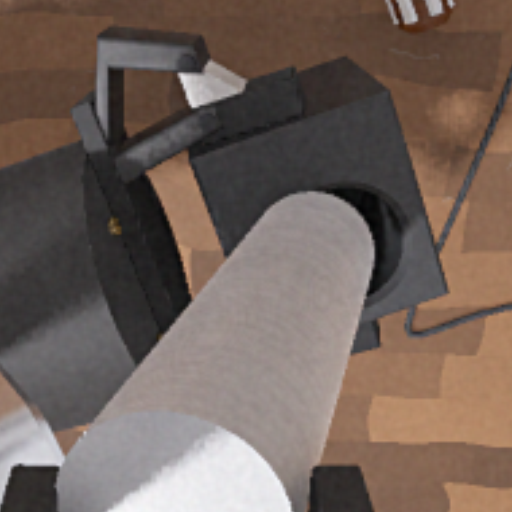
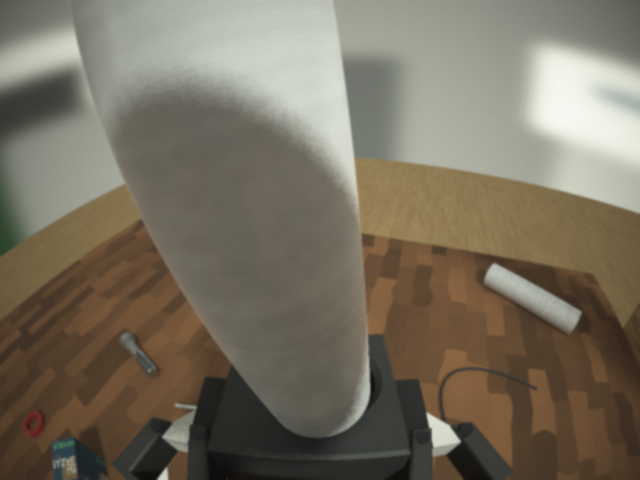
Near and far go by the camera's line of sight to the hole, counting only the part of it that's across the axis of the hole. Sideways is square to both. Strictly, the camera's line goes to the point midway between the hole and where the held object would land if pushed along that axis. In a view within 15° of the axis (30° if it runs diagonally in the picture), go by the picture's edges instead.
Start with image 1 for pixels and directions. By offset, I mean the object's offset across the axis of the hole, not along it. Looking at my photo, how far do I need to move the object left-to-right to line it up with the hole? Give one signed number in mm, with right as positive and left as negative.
+8 mm
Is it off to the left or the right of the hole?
left
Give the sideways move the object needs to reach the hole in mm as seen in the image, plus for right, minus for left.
+8 mm
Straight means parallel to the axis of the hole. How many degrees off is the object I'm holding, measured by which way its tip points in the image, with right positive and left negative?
12°
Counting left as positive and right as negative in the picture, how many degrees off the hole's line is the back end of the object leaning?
12°
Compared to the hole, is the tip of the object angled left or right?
Right.
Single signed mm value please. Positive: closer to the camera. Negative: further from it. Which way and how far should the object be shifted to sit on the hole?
-4
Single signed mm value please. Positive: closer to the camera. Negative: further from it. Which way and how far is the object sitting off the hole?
4
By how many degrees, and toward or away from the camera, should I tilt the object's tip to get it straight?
10 degrees, toward the camera.
